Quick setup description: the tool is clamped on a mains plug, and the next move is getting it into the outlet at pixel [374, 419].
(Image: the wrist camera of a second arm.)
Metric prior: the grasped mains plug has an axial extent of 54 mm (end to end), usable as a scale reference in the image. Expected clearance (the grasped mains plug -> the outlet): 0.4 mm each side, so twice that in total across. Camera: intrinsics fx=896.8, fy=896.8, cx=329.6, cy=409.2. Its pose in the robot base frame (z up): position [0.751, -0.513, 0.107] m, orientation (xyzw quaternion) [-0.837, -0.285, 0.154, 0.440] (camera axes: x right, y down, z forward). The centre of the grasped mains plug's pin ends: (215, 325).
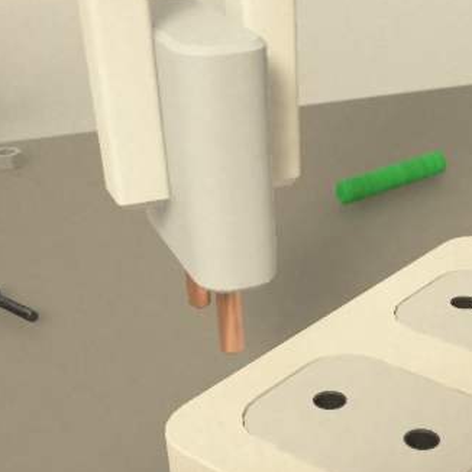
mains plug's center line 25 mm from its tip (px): (203, 197)
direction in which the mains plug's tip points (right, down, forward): [0.01, 0.83, 0.56]
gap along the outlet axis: 5.3 mm
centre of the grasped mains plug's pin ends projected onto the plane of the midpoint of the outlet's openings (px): (217, 349)

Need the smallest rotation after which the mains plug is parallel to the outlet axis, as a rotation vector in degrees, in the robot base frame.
[0, 0, 0]

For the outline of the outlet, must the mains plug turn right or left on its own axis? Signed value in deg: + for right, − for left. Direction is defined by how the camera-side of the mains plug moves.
27.8

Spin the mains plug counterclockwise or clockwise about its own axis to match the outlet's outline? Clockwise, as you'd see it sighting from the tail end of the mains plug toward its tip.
counterclockwise

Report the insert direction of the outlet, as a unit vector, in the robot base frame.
[0.00, 0.00, -1.00]

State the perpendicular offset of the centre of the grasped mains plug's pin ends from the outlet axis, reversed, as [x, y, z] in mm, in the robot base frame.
[37.0, -0.7, 0.0]

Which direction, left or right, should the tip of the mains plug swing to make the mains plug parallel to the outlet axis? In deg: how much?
0.0°

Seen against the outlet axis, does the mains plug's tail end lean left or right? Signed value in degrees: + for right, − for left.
0.0

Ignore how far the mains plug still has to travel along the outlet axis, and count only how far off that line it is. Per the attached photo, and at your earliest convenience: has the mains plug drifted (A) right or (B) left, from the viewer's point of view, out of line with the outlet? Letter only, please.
B

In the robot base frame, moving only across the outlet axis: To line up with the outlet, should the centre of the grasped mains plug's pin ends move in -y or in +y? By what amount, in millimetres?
0.7 mm -y

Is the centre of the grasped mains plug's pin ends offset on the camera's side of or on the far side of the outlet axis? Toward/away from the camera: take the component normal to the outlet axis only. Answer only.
far side
